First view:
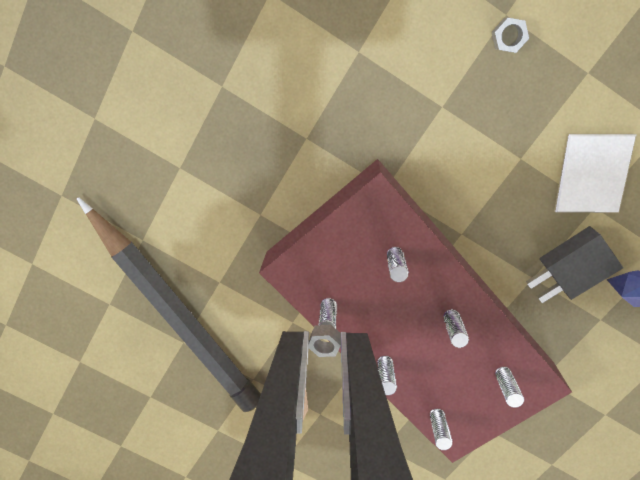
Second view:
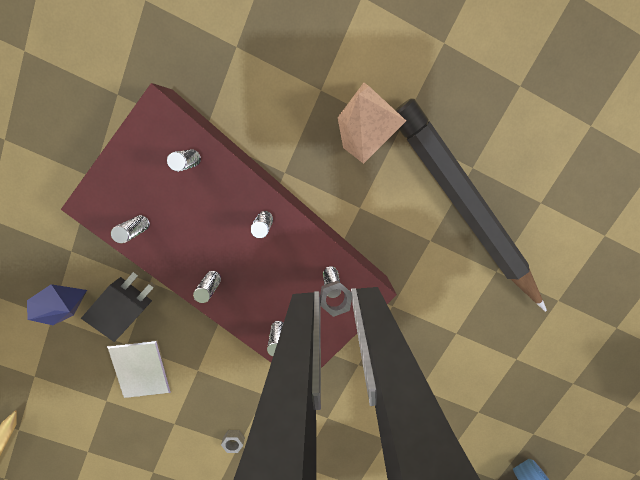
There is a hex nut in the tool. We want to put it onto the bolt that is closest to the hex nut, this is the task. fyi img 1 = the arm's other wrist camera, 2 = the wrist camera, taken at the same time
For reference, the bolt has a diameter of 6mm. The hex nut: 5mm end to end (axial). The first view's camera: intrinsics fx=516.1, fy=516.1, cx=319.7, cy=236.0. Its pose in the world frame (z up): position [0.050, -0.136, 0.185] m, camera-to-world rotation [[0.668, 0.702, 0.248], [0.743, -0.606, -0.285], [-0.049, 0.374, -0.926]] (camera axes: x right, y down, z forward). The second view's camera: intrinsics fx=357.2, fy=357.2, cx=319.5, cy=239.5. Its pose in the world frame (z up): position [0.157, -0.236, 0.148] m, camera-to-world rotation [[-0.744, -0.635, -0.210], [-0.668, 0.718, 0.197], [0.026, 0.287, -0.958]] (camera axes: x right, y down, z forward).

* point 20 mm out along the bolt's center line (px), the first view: (324, 363)
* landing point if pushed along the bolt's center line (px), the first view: (326, 327)
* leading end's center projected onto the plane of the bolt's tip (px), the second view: (333, 291)
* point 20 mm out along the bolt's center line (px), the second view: (337, 319)
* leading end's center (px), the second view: (334, 296)
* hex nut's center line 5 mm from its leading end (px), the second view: (336, 299)

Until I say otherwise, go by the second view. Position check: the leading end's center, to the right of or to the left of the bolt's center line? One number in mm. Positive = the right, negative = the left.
0
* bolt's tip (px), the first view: (327, 328)
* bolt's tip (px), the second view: (333, 290)
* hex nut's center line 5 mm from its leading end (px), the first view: (324, 346)

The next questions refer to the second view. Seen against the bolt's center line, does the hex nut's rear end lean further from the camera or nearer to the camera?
nearer

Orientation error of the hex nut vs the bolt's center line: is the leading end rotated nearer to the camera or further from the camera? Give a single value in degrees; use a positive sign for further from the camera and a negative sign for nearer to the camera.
13
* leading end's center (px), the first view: (326, 334)
